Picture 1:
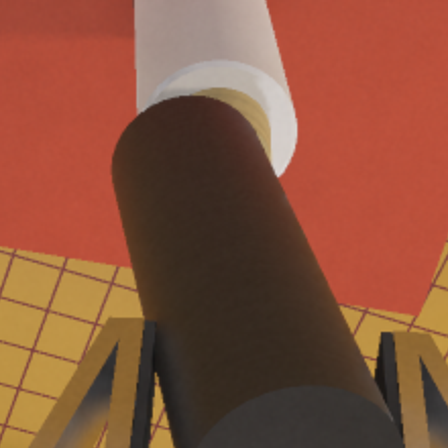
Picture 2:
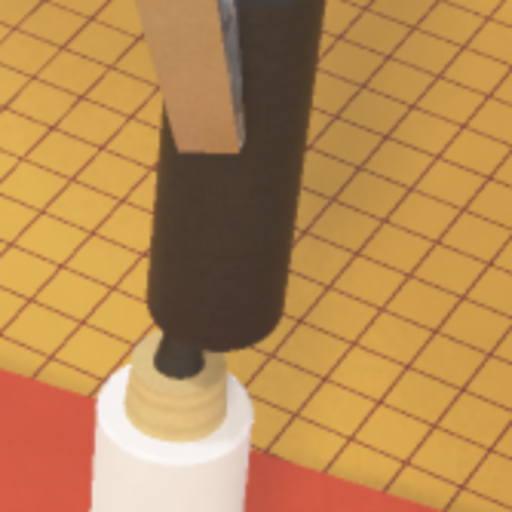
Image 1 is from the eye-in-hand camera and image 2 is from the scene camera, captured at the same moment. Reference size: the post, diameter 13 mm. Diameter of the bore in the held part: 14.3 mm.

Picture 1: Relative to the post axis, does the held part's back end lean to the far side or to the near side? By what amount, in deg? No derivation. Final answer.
near side, 1 degree
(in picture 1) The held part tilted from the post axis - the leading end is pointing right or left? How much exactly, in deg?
left, 6 degrees
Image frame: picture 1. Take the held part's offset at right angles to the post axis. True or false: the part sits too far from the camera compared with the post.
False
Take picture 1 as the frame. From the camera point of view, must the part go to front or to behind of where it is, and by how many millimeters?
To behind, 3.9 mm
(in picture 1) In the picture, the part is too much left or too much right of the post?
Too much left
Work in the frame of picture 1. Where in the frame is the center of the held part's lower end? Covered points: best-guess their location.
(186, 165)
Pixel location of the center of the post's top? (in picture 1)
(224, 185)
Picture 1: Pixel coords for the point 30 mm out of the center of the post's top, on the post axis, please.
(244, 328)
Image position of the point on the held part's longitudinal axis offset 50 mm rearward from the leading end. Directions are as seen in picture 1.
(277, 424)
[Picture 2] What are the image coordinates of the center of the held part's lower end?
(215, 301)
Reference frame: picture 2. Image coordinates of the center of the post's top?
(181, 330)
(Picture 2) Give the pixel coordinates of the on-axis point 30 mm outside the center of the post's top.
(196, 139)
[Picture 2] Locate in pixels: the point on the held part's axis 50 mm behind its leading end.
(248, 1)
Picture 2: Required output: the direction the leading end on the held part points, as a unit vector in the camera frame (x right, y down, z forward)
[-0.04, 0.59, 0.81]
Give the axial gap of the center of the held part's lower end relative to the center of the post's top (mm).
1.7 mm
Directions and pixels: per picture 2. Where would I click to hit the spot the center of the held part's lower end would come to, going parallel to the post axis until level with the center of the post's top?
(214, 311)
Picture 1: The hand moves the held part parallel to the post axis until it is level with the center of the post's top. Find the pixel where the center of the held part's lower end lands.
(186, 159)
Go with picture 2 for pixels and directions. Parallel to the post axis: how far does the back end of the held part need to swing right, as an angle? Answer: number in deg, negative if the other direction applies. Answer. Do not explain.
-1
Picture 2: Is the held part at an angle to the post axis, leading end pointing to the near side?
no
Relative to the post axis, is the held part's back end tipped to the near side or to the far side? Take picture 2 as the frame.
near side
